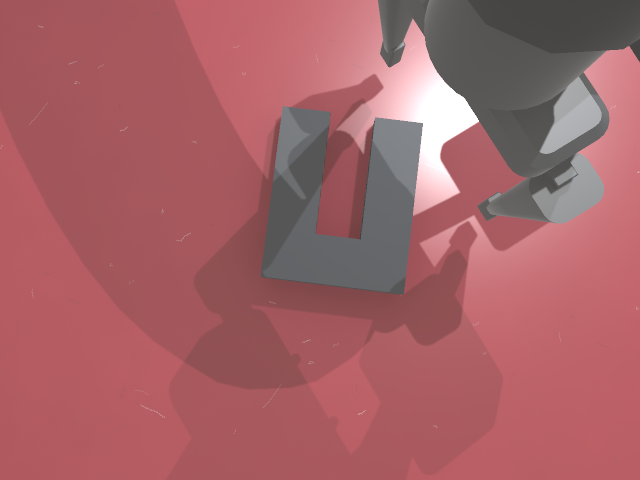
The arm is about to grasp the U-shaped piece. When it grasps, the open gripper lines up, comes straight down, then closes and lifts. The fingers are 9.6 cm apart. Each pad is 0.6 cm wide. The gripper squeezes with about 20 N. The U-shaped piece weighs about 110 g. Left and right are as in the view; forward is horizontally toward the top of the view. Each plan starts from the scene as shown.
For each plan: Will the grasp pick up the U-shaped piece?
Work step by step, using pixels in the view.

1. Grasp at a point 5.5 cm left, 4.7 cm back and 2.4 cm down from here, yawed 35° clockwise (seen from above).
Open fingertips: [338, 296] and [348, 141]
Their height above the table: 0.6 cm
Way in: clear.
The fingers overlap it by 1.2 cm from their tips.
Width at the pads: 2.9 cm
Once gripped, the pads press on it head-on.
Weight: about 110 g
Center of mass: [341, 208], 3.5 cm horizontally from the middle of where it's gripped
The pads can hold that.
Answer: Yes

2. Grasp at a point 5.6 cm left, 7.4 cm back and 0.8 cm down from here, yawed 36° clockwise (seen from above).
Open fingertips: [335, 341] and [348, 178]
Their height above the table: 2.2 cm
Way in: clear.
Between the pads: nothing. They close 0.4 cm short of it.
Answer: No
